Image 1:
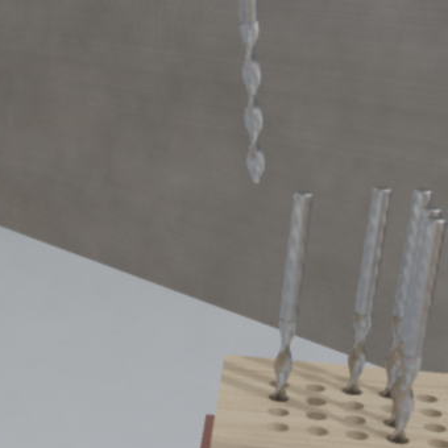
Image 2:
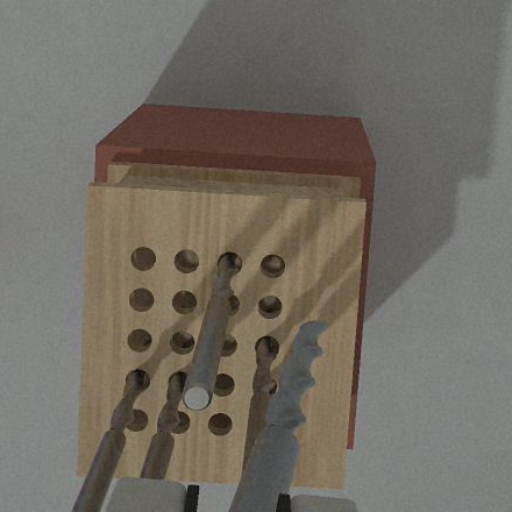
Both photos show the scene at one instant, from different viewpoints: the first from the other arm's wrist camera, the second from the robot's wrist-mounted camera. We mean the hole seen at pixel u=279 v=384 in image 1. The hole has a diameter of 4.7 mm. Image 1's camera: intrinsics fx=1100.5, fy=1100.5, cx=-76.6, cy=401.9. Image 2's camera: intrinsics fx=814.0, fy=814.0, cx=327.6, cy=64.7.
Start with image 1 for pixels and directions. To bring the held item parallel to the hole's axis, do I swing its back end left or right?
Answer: Right

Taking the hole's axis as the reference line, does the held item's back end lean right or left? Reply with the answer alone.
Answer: Left

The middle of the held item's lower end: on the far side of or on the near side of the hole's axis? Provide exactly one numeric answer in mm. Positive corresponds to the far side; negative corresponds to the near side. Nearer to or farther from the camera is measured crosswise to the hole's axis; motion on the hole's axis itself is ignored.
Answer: 6.4

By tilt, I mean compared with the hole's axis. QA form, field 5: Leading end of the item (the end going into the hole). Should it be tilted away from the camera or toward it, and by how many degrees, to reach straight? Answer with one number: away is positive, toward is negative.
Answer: -7°

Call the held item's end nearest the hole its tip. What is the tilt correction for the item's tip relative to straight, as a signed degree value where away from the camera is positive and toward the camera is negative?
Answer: -7°

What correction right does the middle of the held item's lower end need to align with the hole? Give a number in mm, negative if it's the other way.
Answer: 10.1

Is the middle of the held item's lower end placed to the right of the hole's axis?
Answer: No

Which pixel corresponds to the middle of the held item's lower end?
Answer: (256, 180)

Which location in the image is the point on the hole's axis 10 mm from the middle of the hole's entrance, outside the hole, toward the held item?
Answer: (284, 344)

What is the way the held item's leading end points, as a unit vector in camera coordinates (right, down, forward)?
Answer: [0.18, 0.87, 0.46]

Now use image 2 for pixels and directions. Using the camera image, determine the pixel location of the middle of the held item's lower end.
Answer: (314, 327)

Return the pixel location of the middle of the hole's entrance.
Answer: (272, 266)

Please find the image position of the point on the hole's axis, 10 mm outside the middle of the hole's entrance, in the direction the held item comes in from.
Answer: (270, 287)

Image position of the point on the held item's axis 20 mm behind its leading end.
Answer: (296, 384)

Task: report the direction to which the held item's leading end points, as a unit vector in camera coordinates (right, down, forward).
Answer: [0.08, 0.02, 1.00]

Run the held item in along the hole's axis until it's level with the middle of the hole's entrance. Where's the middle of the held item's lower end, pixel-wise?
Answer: (311, 216)

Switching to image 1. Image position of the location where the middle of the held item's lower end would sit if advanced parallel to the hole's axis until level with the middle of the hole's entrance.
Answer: (236, 370)

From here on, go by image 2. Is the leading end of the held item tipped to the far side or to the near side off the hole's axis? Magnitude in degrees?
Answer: 8 deg to the far side

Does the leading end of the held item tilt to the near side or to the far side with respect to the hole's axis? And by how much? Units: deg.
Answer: 8 deg to the far side
